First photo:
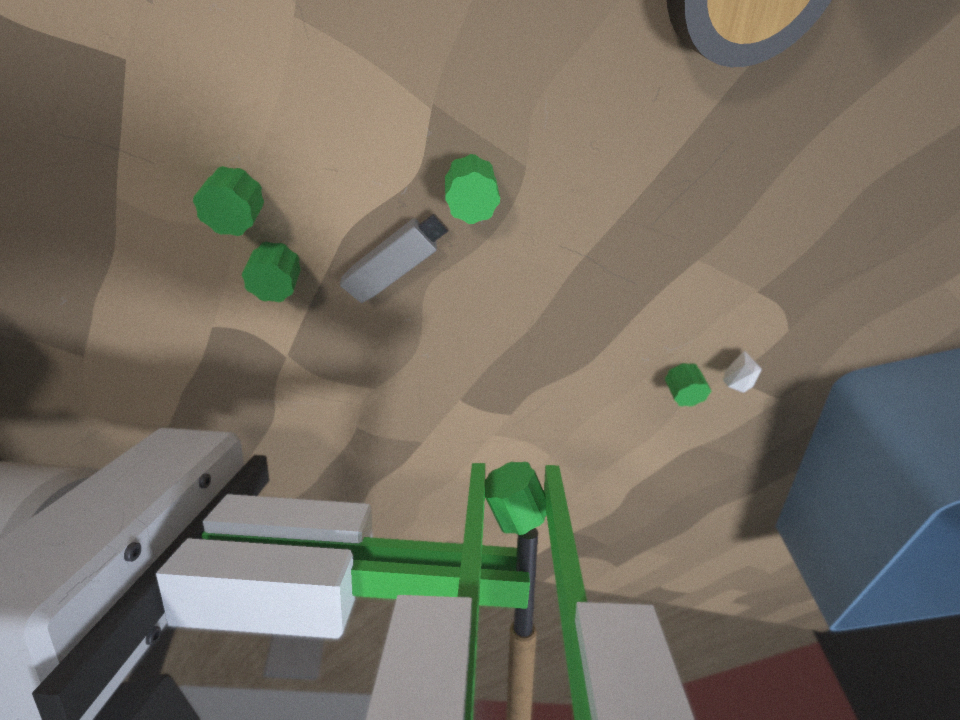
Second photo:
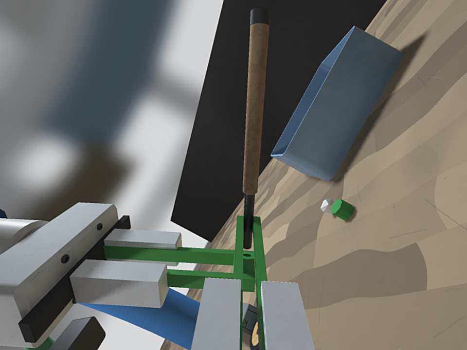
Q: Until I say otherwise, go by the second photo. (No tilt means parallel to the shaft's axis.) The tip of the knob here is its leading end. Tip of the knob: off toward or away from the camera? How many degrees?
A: Away, 23°
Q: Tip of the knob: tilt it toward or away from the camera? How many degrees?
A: Toward, 23°
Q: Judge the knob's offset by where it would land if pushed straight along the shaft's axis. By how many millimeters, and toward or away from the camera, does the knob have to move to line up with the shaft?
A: 1.4 mm away from the camera.
